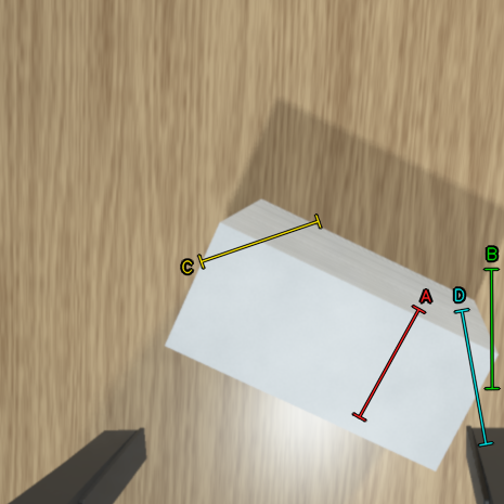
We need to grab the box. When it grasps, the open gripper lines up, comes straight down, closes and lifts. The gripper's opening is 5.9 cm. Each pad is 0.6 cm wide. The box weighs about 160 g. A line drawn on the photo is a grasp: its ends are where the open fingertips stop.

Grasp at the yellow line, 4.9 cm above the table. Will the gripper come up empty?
Yes
